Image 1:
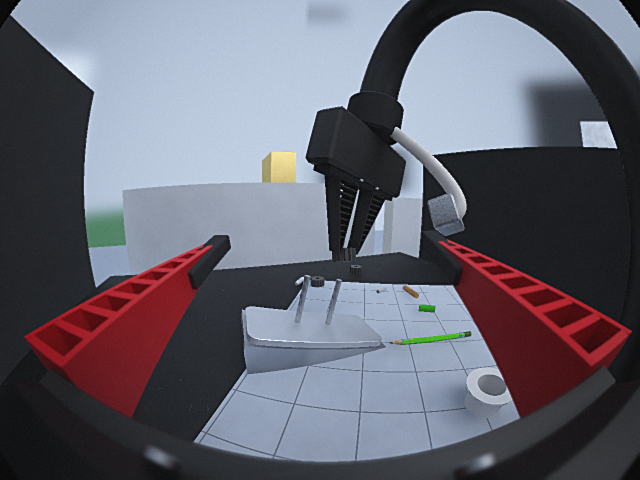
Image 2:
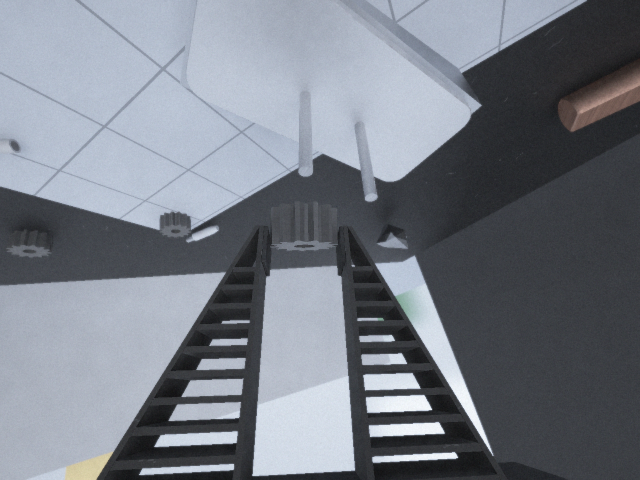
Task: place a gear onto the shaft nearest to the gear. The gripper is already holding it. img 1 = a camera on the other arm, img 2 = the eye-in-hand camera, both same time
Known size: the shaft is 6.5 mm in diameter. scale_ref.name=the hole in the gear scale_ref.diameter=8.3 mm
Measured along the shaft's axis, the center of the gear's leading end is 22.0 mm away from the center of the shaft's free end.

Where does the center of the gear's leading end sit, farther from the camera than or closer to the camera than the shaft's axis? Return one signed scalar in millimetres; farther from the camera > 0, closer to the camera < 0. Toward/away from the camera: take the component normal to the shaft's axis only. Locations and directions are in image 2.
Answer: 0.1
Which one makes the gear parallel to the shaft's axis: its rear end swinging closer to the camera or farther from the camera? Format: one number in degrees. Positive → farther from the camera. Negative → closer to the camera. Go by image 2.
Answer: -20
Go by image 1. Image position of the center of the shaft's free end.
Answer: [339, 279]
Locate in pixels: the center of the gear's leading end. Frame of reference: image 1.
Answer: [344, 261]
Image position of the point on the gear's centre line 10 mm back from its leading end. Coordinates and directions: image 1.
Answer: [343, 252]
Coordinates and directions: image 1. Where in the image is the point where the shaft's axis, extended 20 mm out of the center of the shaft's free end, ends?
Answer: [343, 263]
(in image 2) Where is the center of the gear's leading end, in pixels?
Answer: [304, 211]
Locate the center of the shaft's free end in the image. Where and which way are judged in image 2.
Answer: [305, 171]
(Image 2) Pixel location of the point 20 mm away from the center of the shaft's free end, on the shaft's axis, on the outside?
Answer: [305, 207]
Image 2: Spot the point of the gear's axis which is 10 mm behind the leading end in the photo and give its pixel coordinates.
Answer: [304, 235]
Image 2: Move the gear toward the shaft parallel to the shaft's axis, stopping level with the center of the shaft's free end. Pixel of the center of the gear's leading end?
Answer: [303, 171]
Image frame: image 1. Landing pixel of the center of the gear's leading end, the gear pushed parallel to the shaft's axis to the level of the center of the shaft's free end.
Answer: [339, 279]
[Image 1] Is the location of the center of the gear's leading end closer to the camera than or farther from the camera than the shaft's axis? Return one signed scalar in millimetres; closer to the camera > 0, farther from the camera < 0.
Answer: -0.7
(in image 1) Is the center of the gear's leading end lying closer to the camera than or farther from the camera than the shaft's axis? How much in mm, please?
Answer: farther, 0.7 mm
